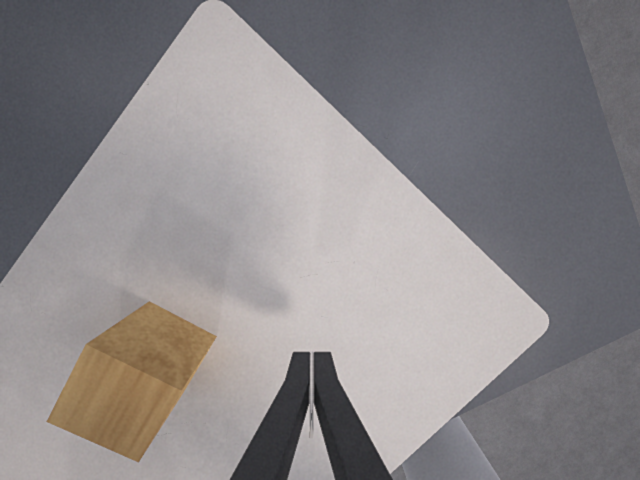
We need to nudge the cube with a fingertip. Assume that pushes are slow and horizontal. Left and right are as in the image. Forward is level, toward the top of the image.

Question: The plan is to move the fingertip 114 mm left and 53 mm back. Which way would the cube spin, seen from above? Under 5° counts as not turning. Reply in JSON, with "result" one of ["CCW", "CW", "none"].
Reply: {"result": "CW"}

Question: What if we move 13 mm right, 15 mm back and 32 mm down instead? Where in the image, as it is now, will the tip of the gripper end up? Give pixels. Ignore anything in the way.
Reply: [331, 352]

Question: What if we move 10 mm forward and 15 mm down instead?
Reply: [311, 331]

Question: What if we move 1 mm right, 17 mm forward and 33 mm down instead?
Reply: [312, 306]

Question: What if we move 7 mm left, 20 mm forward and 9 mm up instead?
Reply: [297, 339]

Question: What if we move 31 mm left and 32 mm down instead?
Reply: [264, 332]

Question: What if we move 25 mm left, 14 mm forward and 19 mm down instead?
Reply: [270, 322]
